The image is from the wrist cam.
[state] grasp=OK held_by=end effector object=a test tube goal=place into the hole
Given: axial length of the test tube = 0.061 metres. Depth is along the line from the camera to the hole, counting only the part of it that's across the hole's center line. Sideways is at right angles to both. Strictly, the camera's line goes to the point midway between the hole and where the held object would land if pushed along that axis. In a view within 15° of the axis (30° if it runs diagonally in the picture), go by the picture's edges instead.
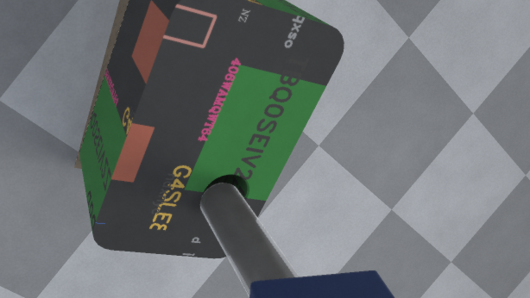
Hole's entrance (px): (225, 194)
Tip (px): (218, 198)
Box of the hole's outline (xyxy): [203, 175, 247, 213]
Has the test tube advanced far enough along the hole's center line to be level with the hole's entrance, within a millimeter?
Yes
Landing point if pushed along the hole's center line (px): (217, 197)
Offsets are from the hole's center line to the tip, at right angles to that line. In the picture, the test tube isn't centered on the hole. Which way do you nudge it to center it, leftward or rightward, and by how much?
Rightward, 2 mm
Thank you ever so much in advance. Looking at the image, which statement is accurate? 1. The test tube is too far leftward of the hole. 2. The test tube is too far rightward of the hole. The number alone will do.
1
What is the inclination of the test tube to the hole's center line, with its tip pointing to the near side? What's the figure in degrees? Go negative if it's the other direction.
-1.5
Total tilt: 2.8 degrees
